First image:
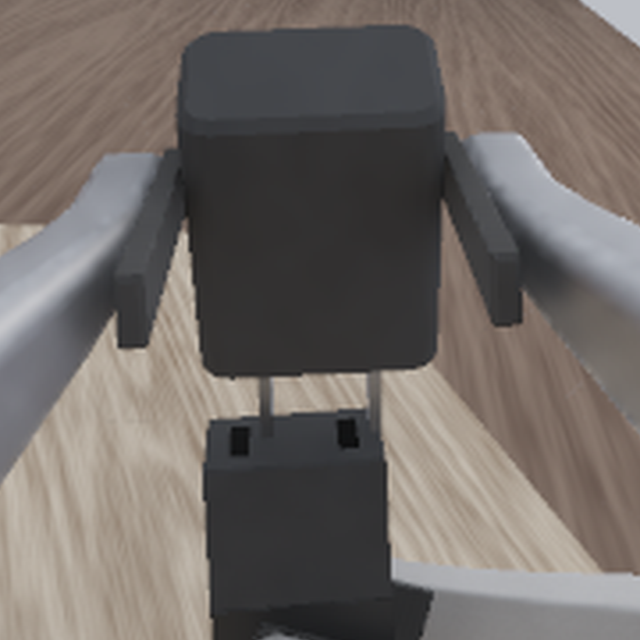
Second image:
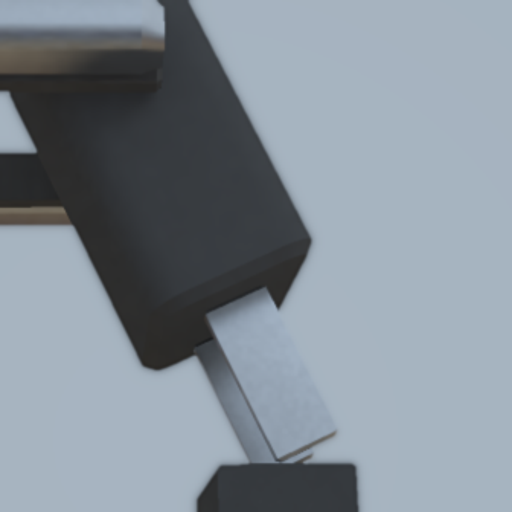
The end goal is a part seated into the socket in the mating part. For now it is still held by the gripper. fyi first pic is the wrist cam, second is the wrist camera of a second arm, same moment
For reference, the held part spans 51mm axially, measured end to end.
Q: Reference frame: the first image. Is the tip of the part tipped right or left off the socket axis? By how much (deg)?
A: 0°
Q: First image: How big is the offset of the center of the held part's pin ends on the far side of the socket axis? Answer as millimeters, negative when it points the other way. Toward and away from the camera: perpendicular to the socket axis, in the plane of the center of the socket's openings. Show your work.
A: The first image: tip at x=321, y=414, socket at x=293, y=437
The second image: tip at x=297, y=459, socket at x=269, y=479
Let g be the gap along the axis, d the offset away from the first image's camera, and s the offset to the right in the first image
s ≈ 3.4 mm
In the first image it looks 2.2 mm out along the axis: 0.89 g + 0.46 d - 0.01 s = 2.2
In the second image it looks 2.8 mm across the axis (right is positive): 0.99 d + 0.15 s = 2.8
Solving: g = 1.3 mm, d = 2.3 mm
=> 2.3
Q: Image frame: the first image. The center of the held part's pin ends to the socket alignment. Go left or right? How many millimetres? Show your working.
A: Tip at x=321, y=414, socket at x=293, y=437
Gap along the axis ≈ 1.4 mm
Pushed straight in, it lands at x=321, y=425
Its miss has a component of 28.7 px right
Scale that way ≈ 8.44 px/mm
Offset = 28.7 / 8.44 = 3.4 mm
=> left, 3.4 mm
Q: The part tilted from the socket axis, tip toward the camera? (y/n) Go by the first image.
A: no
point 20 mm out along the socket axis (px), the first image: x=285, y=273
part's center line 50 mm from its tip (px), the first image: x=310, y=76
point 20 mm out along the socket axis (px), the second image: x=262, y=285
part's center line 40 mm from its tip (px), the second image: x=119, y=106
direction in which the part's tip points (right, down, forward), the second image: [0.44, 0.89, -0.13]
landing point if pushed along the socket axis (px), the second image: x=298, y=474
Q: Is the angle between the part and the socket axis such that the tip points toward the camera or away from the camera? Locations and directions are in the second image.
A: away
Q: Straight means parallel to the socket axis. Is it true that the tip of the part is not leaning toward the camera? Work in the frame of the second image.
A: Yes
